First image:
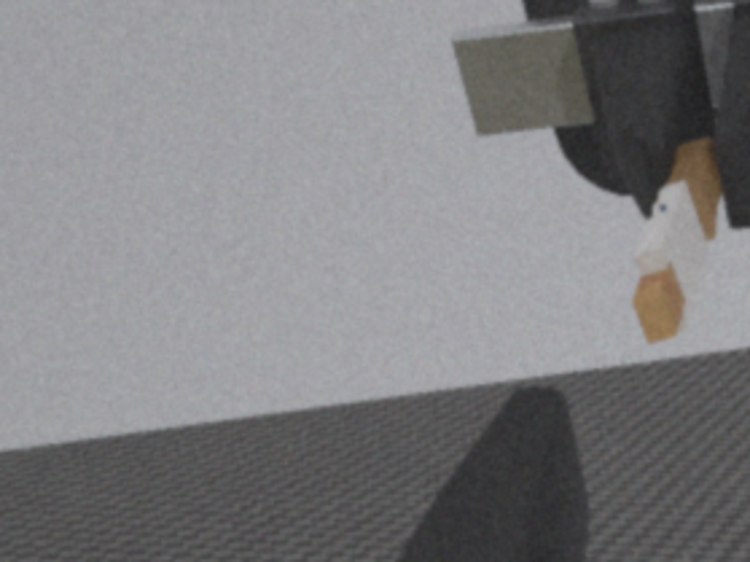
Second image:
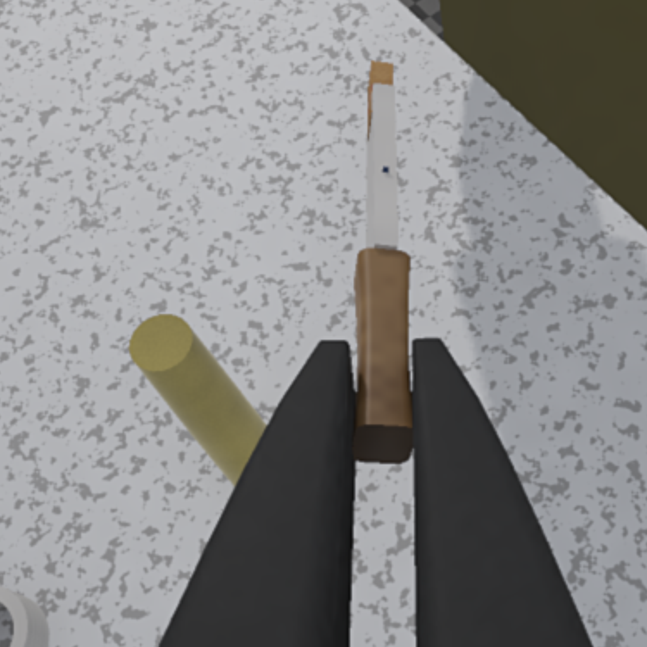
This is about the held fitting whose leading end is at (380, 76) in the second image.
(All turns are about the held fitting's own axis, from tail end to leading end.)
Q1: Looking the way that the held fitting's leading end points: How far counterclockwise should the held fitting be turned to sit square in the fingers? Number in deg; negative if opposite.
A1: +10
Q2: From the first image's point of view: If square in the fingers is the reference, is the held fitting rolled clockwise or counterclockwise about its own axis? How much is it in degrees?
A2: 10° counterclockwise
